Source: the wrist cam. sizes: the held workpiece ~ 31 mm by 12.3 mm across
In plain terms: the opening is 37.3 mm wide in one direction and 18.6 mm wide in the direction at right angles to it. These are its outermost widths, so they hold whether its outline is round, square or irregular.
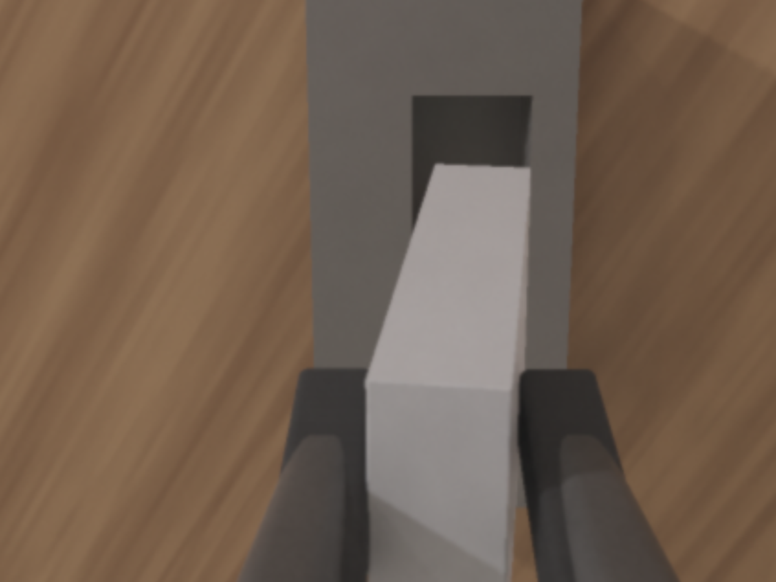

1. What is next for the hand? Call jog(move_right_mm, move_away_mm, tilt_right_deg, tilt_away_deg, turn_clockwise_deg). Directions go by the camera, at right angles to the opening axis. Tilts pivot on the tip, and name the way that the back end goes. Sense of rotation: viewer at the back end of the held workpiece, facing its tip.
jog(-0.3, 2.3, 7, 1, 0)
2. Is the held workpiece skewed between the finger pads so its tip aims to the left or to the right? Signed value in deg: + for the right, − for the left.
7
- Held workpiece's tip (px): (480, 276)
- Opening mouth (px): (470, 209)
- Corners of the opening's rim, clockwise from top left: (411, 95), (532, 95), (525, 317), (411, 317)
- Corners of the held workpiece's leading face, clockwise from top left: (435, 164), (530, 167), (524, 383), (433, 378)
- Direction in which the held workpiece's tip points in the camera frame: [0.12, -0.28, 0.95]
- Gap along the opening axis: 3.12 cm
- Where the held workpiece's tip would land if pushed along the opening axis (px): (470, 195)
